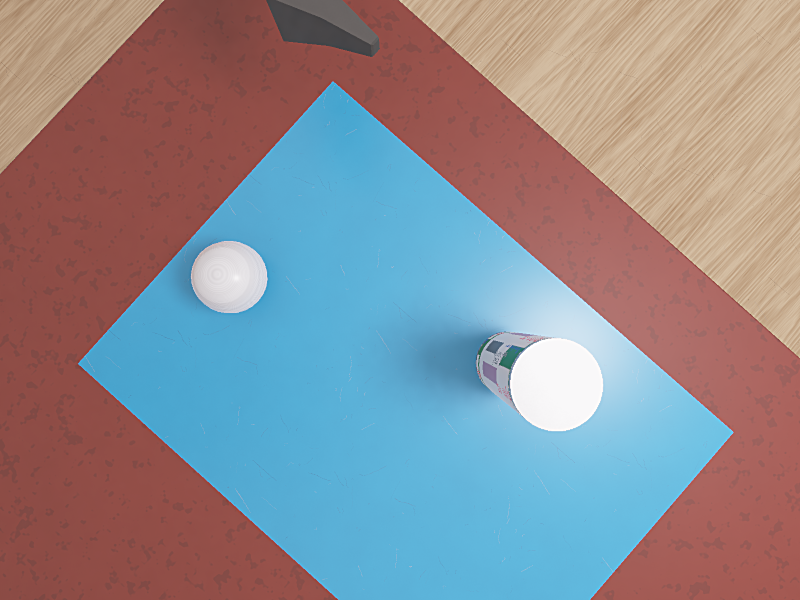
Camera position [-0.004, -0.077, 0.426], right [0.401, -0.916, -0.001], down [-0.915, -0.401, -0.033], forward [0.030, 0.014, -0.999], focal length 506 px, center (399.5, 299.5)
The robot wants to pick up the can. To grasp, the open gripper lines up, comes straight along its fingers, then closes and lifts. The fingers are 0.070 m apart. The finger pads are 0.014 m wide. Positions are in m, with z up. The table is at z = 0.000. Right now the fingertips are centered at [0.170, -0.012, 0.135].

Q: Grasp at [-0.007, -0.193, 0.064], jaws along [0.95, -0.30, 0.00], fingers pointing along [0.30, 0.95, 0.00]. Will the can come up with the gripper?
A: No
